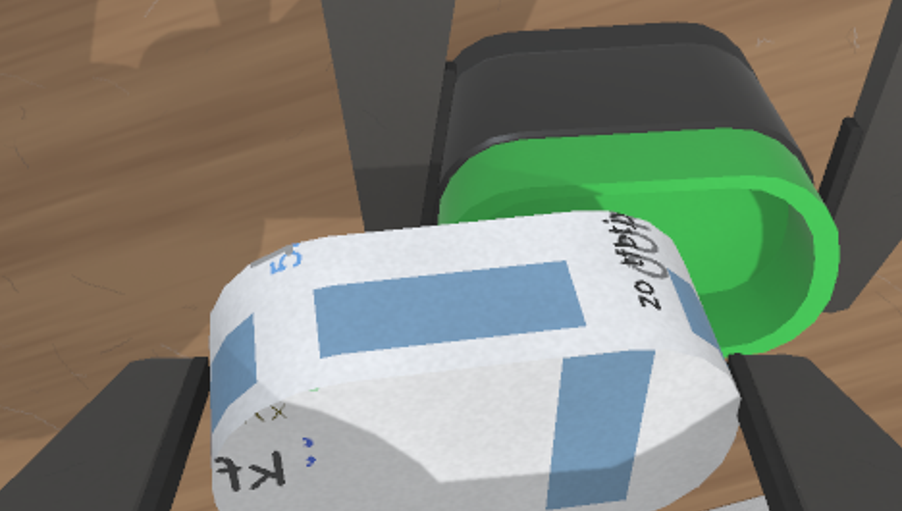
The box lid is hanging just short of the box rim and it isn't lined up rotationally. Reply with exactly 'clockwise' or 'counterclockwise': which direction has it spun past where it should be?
clockwise
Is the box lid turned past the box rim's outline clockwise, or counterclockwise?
clockwise
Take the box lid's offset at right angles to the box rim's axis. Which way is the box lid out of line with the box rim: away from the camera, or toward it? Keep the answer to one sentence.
It is out of line toward the camera.
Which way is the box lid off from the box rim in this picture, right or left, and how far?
Left, 23.5 mm
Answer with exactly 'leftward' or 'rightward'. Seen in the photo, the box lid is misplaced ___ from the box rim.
leftward
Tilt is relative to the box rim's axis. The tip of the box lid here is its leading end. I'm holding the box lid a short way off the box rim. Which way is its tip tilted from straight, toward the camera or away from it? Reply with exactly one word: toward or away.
toward
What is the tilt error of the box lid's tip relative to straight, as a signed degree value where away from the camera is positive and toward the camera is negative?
-16°
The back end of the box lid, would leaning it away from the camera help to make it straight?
No
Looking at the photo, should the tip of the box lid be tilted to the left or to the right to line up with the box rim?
To the right.
